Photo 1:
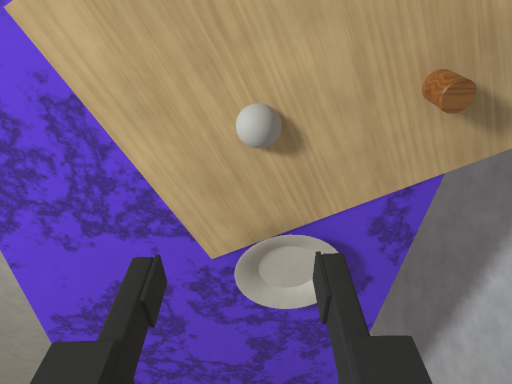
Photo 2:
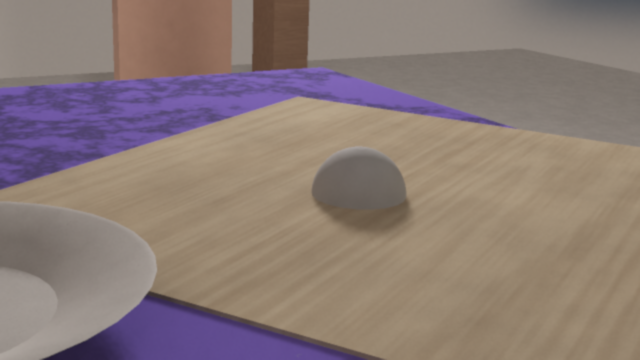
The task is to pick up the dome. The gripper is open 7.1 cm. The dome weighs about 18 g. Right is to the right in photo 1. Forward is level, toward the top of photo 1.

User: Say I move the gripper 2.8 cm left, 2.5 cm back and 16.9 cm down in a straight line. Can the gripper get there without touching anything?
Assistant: Yes.
